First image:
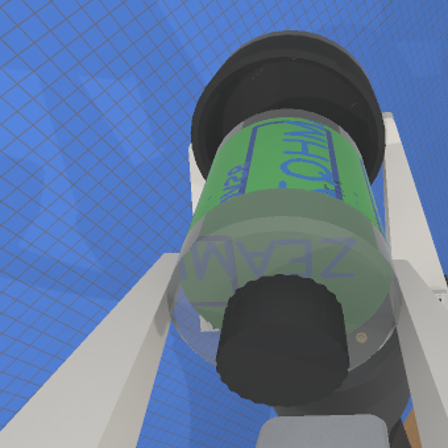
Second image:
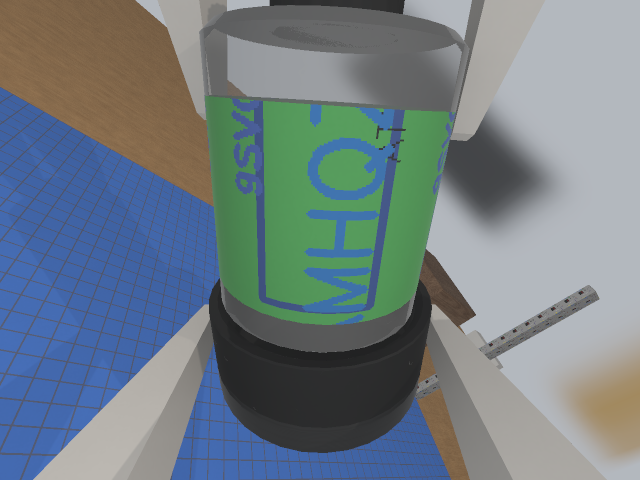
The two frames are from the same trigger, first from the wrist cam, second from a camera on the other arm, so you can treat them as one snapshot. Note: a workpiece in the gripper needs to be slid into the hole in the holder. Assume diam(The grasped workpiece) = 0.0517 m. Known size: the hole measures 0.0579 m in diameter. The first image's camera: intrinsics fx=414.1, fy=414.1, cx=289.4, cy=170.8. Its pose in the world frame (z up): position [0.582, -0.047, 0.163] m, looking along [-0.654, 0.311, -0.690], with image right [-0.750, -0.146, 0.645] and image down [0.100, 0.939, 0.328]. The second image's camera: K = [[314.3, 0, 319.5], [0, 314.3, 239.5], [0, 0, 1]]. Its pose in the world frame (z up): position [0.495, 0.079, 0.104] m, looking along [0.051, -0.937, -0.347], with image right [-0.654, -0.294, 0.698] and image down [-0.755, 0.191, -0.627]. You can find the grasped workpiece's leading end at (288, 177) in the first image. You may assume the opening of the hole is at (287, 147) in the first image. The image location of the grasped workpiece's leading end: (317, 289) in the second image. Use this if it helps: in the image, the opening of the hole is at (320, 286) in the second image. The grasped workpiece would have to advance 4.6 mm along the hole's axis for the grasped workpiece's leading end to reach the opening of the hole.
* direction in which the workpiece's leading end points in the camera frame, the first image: [0.01, -0.50, 0.87]
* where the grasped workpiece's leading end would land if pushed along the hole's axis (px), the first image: (289, 170)

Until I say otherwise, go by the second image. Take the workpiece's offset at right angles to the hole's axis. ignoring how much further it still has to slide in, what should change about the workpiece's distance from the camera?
make it farther

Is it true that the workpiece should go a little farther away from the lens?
Yes
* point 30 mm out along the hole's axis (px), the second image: (321, 193)
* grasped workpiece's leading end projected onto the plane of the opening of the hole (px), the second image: (317, 303)
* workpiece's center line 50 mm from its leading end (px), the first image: (285, 283)

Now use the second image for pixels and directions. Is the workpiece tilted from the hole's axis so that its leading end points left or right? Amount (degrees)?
left, 3 degrees

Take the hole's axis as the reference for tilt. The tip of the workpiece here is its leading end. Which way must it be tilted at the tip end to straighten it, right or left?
right

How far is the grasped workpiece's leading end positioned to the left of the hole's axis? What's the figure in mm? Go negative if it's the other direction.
1

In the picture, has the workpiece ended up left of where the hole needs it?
Yes
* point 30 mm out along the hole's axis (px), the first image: (280, 194)
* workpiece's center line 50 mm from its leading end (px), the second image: (330, 94)

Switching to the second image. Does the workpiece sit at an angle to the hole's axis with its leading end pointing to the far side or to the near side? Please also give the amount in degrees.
far side, 1 degree

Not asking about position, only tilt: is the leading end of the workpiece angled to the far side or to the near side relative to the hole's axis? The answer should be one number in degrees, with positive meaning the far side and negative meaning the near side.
1
